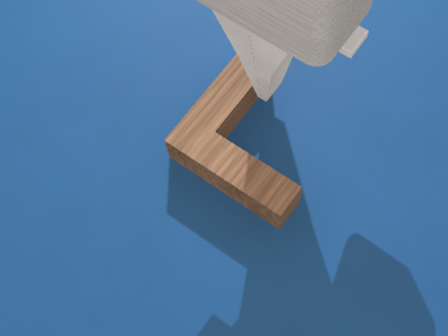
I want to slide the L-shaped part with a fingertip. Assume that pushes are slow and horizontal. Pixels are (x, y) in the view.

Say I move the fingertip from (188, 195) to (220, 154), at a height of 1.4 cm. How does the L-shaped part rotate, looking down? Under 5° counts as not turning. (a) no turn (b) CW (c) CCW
a
